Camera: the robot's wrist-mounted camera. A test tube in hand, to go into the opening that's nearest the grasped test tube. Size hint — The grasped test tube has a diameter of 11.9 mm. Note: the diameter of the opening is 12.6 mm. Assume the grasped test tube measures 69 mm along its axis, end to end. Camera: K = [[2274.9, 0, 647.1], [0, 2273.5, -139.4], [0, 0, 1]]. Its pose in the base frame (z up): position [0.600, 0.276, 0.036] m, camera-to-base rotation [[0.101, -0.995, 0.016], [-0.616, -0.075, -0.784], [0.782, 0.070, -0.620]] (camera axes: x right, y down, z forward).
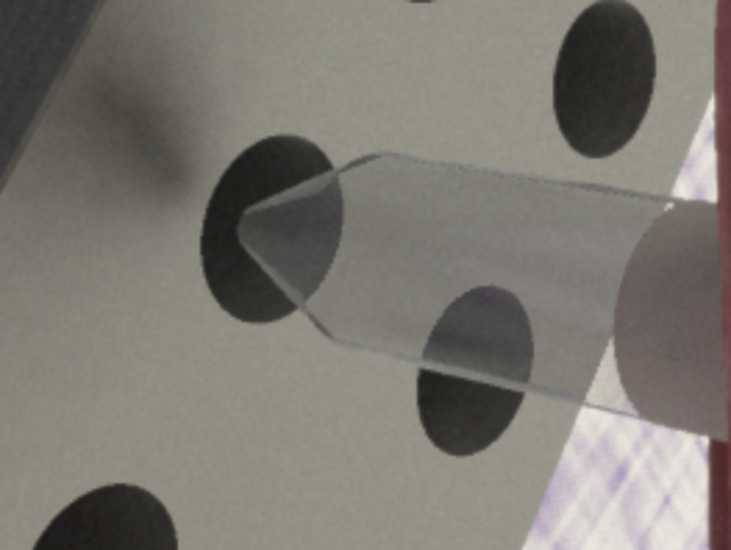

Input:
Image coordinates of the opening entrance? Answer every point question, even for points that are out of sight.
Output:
(274, 228)
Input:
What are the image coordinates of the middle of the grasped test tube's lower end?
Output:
(256, 227)
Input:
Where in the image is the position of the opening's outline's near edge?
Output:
(205, 211)
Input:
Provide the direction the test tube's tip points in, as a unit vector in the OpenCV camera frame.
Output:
[-0.77, -0.03, 0.64]
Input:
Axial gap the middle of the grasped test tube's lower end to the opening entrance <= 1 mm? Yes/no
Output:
no
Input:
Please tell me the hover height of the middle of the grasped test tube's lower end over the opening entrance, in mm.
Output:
5
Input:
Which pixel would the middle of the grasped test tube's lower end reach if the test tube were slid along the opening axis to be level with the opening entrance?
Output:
(207, 215)
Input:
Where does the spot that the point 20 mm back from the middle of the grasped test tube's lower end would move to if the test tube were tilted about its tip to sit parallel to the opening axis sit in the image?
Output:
(491, 286)
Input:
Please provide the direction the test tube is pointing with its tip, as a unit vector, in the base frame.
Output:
[-0.04, -0.02, -1.00]
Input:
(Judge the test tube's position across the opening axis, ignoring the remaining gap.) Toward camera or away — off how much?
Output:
6 mm toward the camera.
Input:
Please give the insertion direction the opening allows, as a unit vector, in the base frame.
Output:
[0.00, 0.00, -1.00]
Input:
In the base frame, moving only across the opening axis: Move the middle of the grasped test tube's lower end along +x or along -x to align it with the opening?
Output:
-x
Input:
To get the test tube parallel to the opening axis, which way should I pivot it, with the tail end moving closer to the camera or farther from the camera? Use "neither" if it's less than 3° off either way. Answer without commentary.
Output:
neither
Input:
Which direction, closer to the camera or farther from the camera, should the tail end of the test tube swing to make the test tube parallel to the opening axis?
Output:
farther
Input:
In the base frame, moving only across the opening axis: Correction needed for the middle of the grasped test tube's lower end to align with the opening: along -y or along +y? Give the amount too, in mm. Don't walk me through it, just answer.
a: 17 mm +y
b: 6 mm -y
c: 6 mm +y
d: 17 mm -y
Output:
b
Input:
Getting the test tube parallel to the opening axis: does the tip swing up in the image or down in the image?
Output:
up
